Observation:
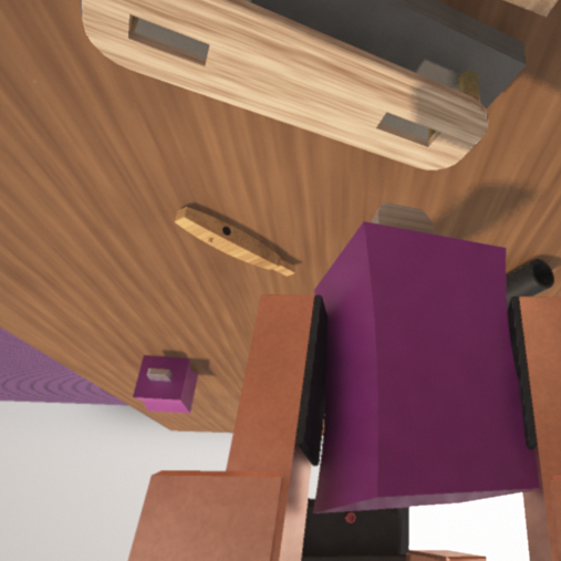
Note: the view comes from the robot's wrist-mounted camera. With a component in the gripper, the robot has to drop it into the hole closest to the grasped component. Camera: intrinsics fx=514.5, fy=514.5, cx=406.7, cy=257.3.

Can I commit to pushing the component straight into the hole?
No. Tilt the component's rear end 5.4° left, pivoting on its leading end. Move the component 2 mm right and 2 mm closer to the camera. Then push it straight in.
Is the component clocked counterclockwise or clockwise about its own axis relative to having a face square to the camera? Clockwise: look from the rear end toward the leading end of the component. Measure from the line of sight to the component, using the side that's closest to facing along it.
clockwise
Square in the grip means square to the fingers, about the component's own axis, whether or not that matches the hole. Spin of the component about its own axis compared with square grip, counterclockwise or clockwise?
clockwise
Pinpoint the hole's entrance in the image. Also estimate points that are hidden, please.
[408, 130]
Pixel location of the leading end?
[400, 210]
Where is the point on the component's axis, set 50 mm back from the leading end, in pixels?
[420, 437]
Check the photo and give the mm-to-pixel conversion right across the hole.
4.1
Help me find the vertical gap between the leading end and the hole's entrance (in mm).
22 mm
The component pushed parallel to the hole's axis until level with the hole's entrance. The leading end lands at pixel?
[401, 135]
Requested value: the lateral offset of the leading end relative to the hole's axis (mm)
2 mm
